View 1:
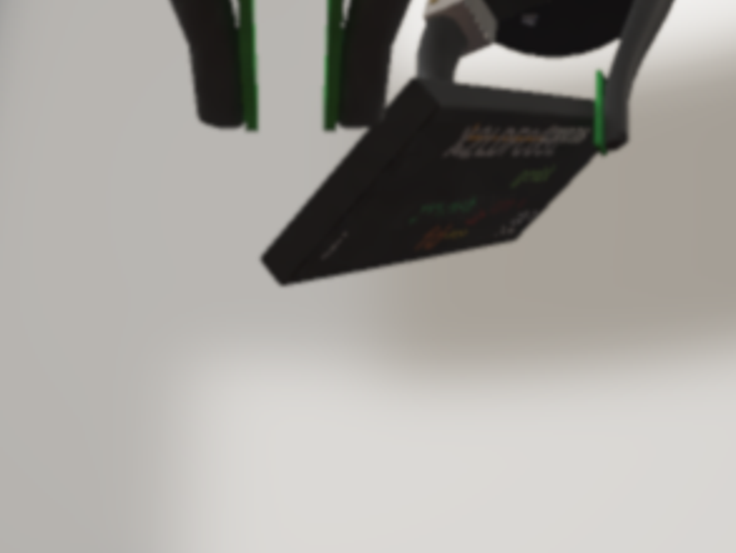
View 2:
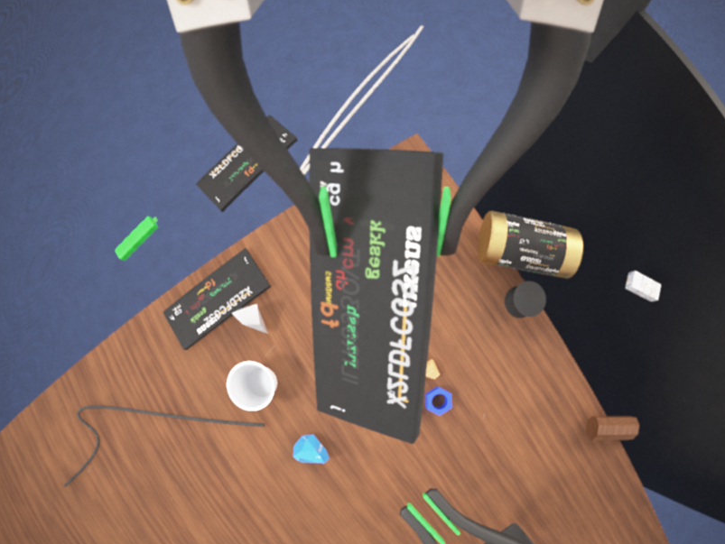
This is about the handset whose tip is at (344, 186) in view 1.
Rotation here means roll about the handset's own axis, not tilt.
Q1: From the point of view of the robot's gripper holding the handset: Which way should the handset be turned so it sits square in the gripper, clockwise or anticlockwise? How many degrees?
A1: 25.5 deg anticlockwise
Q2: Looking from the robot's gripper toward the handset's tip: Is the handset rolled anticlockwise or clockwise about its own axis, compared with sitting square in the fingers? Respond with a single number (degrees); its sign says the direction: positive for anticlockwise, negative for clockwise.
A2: -25.5
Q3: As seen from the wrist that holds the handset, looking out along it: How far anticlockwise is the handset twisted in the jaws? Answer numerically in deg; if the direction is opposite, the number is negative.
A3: -25.5
